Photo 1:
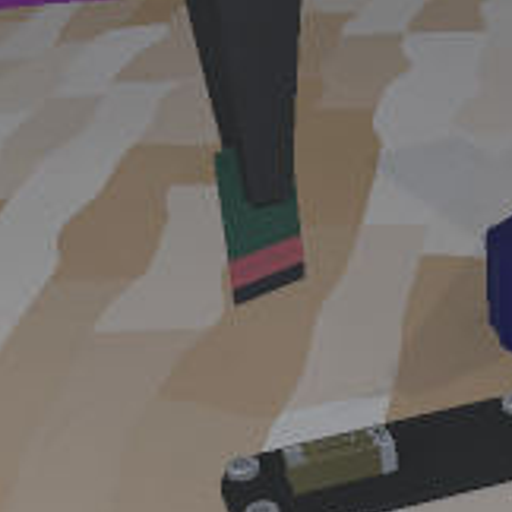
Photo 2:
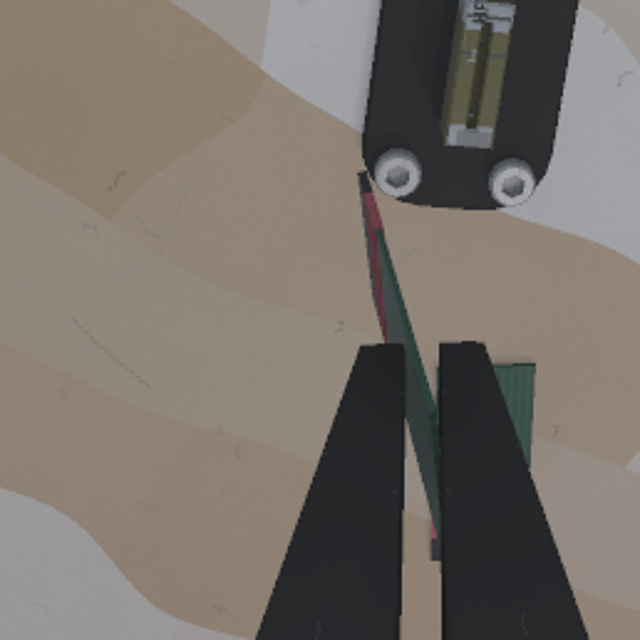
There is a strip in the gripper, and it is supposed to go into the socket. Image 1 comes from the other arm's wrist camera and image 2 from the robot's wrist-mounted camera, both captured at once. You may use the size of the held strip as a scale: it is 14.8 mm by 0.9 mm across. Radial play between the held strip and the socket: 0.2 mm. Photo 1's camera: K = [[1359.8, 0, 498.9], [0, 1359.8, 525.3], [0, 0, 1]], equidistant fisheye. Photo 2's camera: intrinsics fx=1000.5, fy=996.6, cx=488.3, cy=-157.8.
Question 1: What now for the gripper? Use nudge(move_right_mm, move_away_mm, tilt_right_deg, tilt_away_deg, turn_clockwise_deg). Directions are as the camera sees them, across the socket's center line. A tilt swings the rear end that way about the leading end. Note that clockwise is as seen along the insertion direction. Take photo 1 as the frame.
nudge(9.5, -12.1, 0, 10, 14)
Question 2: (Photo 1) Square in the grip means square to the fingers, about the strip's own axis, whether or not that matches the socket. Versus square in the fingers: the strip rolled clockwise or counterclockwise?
counterclockwise
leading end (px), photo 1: (270, 290)
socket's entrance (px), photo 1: (338, 444)
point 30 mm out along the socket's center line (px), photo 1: (323, 306)
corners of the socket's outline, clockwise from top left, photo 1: (299, 452), (375, 433), (377, 437), (301, 455)
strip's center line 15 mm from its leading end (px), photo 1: (261, 225)
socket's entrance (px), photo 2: (479, 76)
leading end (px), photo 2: (369, 233)
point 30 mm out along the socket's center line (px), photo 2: (510, 192)
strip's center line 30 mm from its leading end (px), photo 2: (433, 464)
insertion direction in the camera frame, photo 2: [-0.12, -0.17, 0.98]
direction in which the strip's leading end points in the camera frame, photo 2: [-0.27, -0.22, 0.94]
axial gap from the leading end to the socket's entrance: 28.2 mm
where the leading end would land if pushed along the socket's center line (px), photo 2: (369, 115)
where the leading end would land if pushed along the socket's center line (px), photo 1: (286, 416)
